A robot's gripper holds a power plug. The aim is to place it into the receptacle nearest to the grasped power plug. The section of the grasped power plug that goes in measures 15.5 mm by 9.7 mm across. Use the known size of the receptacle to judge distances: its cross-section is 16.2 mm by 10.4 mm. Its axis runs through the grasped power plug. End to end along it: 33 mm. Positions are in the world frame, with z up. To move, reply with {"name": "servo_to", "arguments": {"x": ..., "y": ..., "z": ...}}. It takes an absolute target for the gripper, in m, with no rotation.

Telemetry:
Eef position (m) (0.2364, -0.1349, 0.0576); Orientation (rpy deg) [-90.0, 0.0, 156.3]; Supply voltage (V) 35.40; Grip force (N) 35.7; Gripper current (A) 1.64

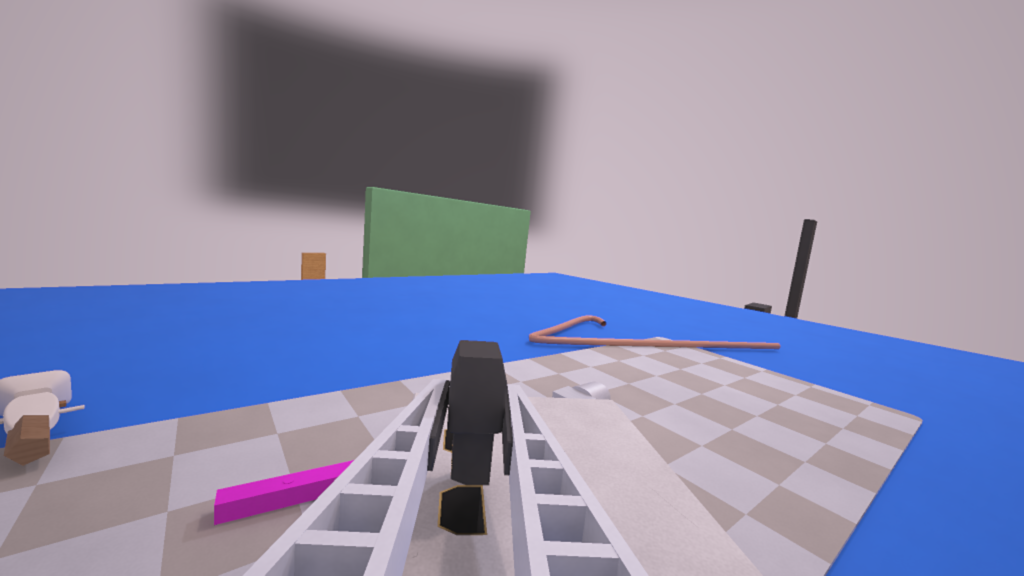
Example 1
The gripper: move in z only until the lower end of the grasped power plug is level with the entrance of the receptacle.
{"name": "servo_to", "arguments": {"x": 0.2364, "y": -0.1349, "z": 0.0521}}

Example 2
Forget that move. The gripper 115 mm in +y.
{"name": "servo_to", "arguments": {"x": 0.2364, "y": -0.0199, "z": 0.0576}}

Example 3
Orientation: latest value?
[-90.0, 0.0, 156.3]
